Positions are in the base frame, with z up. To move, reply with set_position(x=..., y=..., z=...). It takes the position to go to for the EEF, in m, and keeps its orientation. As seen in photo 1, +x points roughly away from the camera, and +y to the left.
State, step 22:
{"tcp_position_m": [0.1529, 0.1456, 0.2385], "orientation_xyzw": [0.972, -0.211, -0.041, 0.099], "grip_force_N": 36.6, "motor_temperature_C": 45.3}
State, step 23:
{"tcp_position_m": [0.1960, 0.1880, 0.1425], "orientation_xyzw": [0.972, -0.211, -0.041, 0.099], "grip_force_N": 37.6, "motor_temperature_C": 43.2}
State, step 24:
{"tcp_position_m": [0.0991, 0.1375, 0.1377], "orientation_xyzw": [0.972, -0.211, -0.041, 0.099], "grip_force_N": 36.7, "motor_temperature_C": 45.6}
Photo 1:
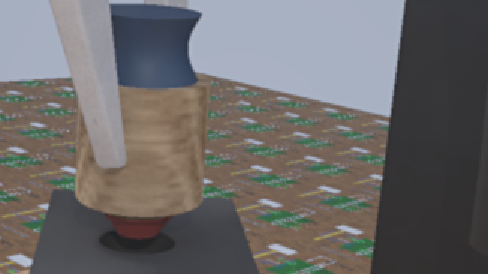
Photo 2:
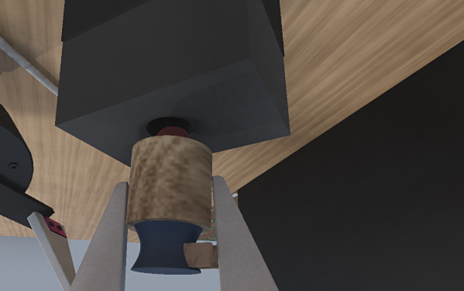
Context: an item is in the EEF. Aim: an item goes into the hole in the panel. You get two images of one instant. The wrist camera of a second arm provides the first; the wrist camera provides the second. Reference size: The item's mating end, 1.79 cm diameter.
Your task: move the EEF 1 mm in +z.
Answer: set_position(x=0.0991, y=0.1375, z=0.1387)

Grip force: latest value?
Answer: 36.7 N

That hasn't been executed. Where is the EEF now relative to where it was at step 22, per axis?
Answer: [-0.0538, -0.0081, -0.1008]
